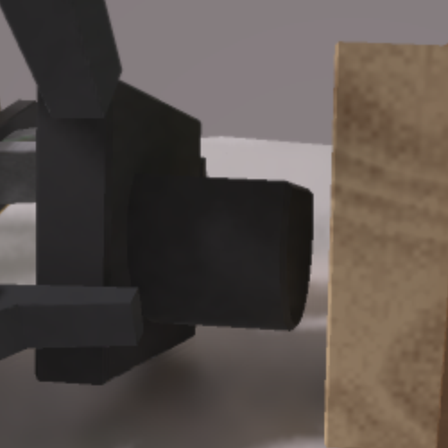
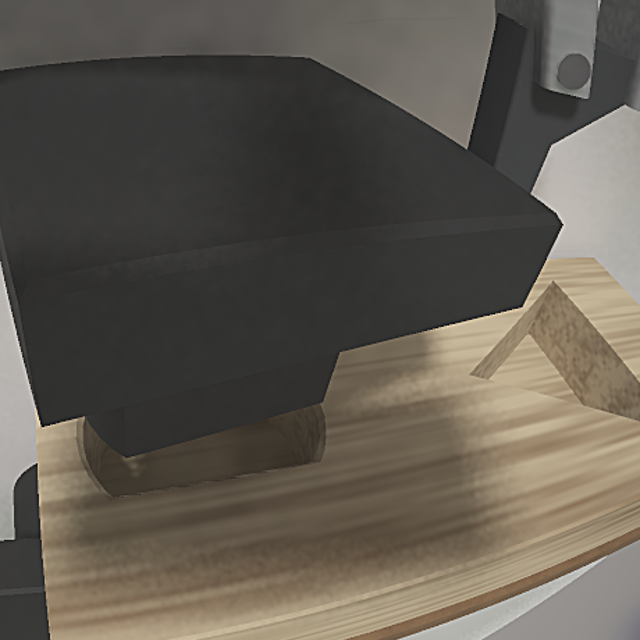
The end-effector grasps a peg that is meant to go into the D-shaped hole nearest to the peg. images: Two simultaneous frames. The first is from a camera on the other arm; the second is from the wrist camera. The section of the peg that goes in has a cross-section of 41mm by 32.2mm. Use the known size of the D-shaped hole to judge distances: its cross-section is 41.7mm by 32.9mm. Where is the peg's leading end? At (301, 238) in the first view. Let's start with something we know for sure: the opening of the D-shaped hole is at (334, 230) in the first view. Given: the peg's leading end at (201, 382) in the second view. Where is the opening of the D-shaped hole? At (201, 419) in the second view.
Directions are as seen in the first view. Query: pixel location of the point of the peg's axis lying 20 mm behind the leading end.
(213, 234)
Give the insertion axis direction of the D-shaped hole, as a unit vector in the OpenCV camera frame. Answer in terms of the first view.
[1.00, 0.04, 0.00]
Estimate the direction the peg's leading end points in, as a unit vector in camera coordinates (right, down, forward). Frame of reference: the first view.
[1.00, 0.06, -0.07]
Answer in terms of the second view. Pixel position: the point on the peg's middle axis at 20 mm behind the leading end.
(212, 284)
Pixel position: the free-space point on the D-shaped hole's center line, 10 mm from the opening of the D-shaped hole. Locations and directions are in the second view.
(201, 380)
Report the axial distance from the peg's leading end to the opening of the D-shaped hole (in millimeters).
7.1 mm
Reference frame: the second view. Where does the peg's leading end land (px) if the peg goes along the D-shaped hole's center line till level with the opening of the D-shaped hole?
(201, 409)
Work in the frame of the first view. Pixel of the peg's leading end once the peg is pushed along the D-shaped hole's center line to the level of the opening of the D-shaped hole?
(334, 240)
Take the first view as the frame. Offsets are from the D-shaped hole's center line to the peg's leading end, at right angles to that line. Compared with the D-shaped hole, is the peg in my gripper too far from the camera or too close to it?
It's too far from the camera.
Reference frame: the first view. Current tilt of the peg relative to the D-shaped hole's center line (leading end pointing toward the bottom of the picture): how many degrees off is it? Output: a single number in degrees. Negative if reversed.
1
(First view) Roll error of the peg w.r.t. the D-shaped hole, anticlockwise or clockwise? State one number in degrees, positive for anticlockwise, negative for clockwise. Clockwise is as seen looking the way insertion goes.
11
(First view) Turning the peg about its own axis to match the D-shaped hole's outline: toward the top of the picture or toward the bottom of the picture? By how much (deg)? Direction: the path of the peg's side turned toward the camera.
Down, 11 degrees
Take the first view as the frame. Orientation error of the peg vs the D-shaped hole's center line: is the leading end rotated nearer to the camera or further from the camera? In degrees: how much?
Nearer, 4 degrees
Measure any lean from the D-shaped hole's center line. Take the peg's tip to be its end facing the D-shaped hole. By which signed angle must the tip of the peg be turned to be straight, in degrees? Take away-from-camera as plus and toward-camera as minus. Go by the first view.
+4°
